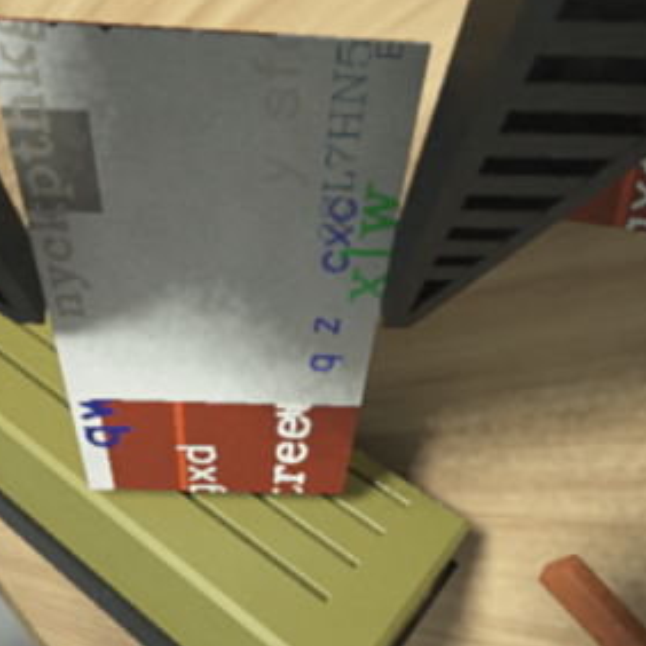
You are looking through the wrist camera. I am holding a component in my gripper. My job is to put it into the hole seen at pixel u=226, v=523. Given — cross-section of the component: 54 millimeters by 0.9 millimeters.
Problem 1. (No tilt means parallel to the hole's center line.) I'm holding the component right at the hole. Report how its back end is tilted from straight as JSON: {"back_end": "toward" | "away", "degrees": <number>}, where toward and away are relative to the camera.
{"back_end": "away", "degrees": 3}
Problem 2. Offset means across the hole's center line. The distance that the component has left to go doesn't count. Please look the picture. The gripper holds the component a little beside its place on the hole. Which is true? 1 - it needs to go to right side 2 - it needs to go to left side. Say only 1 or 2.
1
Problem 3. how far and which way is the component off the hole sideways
2.7 mm left
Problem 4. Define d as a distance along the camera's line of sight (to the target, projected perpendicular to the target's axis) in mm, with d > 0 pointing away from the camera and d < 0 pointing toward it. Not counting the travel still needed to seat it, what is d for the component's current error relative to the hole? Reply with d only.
4.3
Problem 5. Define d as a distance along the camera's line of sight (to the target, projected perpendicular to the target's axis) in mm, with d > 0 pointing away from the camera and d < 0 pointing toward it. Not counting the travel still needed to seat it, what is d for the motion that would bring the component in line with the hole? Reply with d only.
-4.3
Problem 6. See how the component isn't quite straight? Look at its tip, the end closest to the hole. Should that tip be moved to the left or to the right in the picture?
Left
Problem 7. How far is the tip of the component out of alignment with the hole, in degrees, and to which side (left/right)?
4 degrees, right
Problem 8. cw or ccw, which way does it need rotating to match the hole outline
cw
